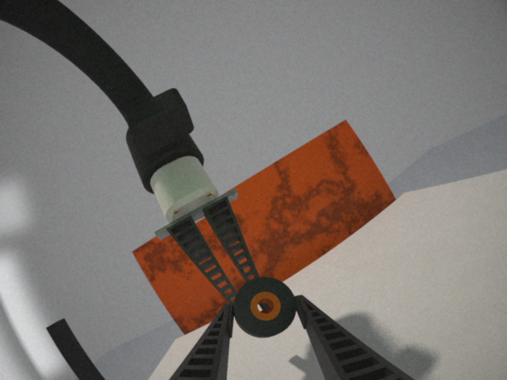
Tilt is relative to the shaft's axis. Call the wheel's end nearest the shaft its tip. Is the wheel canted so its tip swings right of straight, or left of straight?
Left
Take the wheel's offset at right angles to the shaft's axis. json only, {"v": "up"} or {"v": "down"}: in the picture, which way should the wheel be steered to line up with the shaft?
{"v": "down"}
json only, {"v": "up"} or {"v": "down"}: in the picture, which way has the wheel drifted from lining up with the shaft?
{"v": "up"}
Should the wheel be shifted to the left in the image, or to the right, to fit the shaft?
It should be shifted to the right.
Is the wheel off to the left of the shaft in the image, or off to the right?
It's off to the left.
